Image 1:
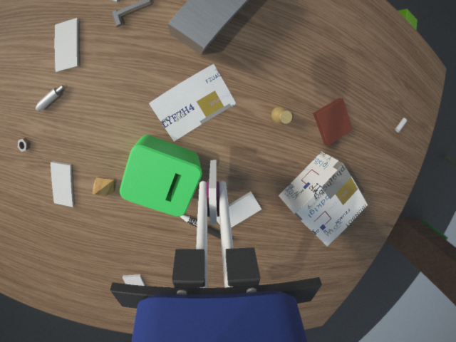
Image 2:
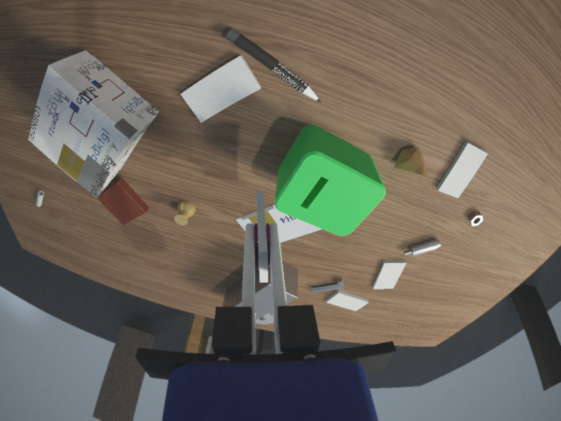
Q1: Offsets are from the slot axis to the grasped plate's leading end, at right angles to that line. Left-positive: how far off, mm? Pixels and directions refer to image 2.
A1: 41.5 mm
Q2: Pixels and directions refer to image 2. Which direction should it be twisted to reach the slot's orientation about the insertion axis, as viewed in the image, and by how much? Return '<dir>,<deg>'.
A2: clockwise,24
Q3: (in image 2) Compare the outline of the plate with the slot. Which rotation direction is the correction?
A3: Clockwise
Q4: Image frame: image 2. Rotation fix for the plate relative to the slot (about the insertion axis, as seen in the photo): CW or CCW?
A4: CW
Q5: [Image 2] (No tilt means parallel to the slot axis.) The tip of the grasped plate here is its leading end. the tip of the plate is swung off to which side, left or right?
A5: left
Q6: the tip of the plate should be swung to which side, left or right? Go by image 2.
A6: right
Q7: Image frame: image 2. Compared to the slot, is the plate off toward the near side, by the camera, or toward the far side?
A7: Toward the far side, 13.5 mm.
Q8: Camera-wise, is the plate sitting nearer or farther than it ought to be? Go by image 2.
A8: farther
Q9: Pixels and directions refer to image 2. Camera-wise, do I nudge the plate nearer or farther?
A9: nearer
